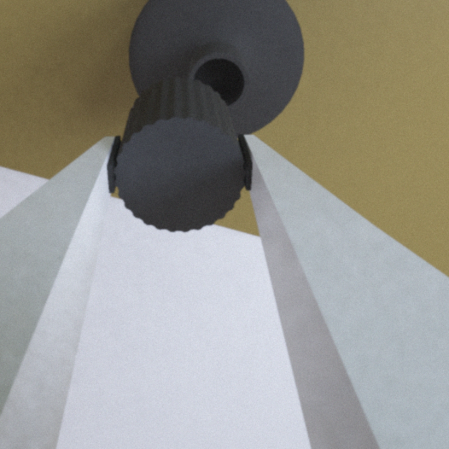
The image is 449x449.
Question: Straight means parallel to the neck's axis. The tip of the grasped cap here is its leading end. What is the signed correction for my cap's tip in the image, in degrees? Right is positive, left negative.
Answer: 3°
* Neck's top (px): (218, 83)
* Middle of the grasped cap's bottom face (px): (179, 127)
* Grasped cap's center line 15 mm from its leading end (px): (180, 152)
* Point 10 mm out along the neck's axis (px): (219, 92)
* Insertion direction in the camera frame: [0.00, -0.41, 0.91]
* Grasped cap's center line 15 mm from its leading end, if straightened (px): (176, 152)
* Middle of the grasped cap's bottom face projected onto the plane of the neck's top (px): (185, 82)
